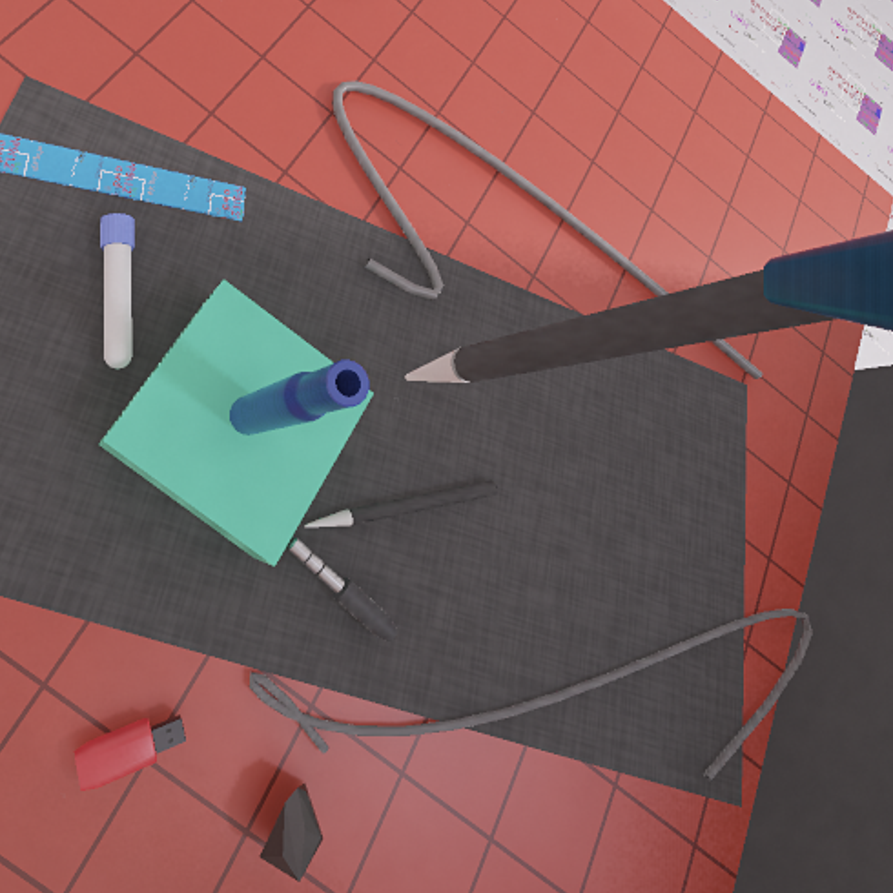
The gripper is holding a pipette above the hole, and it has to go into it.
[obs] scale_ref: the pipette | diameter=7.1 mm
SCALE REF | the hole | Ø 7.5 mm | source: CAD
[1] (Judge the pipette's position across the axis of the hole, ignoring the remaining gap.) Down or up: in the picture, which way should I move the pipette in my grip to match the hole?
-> up
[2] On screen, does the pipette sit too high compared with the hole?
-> No
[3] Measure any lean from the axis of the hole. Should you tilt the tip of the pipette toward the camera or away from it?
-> away
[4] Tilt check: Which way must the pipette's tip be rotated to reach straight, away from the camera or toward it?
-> The tip must be rotated 2° away from the camera.
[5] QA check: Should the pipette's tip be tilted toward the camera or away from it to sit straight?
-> The tip should be tilted 2° away from the camera.
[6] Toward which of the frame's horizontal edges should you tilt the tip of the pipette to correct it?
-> Toward the bottom edge
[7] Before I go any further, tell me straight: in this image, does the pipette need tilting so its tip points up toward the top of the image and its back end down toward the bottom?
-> No
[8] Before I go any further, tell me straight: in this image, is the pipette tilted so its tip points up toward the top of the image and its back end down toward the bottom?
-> Yes
